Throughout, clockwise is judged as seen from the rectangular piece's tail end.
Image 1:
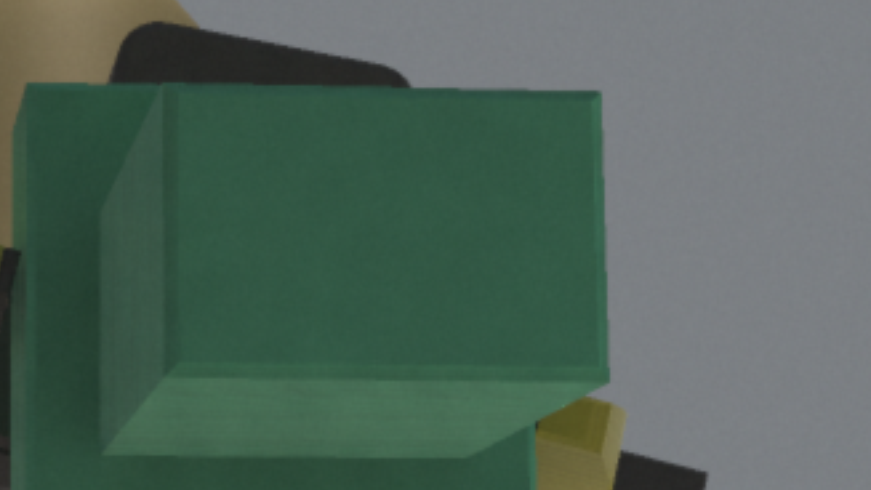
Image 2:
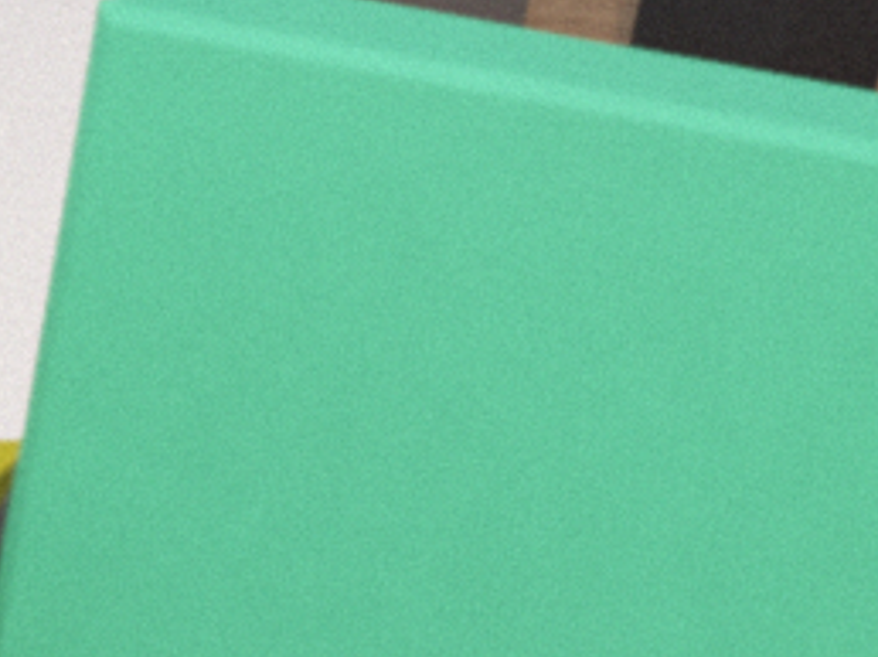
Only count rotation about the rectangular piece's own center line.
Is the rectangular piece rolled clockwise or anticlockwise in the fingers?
Clockwise

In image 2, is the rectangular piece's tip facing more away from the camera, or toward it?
Away

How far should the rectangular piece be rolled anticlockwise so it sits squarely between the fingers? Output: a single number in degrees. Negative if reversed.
14.0
